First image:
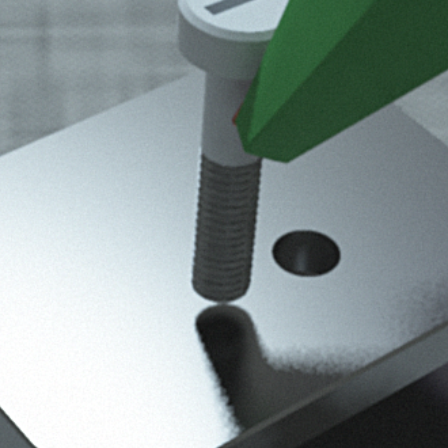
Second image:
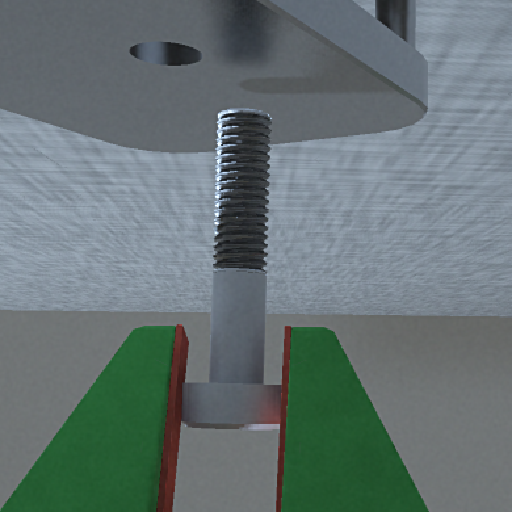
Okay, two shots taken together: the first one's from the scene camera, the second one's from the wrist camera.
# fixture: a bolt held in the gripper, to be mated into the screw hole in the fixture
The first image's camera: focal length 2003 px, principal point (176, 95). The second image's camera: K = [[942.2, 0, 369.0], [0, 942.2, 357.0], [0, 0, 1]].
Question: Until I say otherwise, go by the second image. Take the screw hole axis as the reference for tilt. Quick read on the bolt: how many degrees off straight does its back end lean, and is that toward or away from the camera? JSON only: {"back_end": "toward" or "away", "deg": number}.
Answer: {"back_end": "toward", "deg": 2}
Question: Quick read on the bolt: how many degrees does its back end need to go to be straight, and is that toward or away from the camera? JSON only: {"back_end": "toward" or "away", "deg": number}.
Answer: {"back_end": "away", "deg": 2}
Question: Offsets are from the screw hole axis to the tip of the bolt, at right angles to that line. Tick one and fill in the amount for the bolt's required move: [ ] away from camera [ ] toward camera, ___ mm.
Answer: Toward camera, 9 mm
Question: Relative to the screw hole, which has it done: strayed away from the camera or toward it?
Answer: away
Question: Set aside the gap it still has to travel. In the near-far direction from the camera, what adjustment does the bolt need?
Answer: Move it nearer the camera.
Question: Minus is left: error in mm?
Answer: 8 mm
